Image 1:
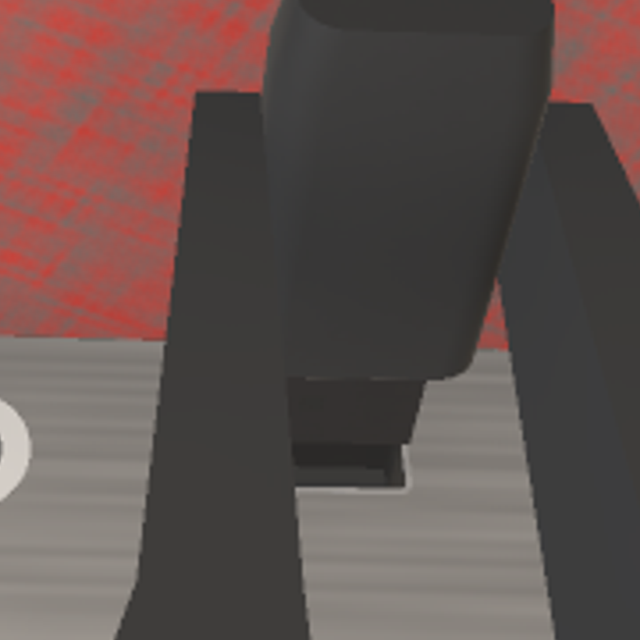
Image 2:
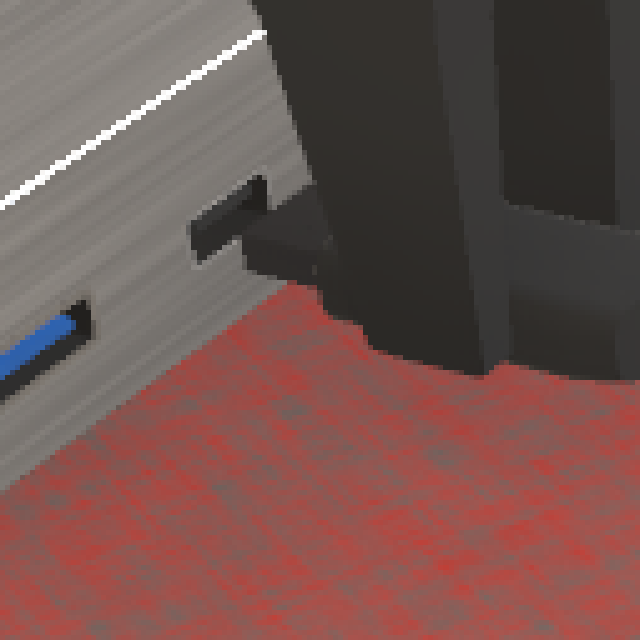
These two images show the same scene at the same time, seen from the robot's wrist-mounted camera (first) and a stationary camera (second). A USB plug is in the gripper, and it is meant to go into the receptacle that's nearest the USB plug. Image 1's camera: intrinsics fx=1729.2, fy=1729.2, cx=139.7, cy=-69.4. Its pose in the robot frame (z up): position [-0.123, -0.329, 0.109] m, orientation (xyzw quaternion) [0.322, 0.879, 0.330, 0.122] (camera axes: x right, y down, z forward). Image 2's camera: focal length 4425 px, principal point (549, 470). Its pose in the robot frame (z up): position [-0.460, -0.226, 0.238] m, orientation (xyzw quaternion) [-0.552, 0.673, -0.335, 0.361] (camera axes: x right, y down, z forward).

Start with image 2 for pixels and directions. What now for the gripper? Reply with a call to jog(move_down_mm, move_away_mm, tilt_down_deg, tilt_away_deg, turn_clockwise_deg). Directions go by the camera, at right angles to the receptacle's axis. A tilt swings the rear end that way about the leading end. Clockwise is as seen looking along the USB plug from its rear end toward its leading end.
jog(0.3, -0.1, 0, 0, 0)
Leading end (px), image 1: (333, 420)
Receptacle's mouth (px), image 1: (327, 459)
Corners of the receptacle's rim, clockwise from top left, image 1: (250, 430), (399, 434), (406, 489), (253, 485)
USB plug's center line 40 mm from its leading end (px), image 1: (405, 76)
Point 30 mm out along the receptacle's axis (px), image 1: (376, 230)
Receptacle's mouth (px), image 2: (229, 218)
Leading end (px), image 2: (277, 226)
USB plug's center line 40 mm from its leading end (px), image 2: (595, 303)
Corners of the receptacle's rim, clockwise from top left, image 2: (187, 223), (264, 169), (271, 213), (195, 267)
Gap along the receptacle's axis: 6.1 mm
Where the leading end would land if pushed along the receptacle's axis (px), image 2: (231, 215)
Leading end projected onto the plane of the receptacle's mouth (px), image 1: (325, 461)
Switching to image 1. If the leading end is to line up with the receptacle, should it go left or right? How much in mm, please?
Right, 0.2 mm
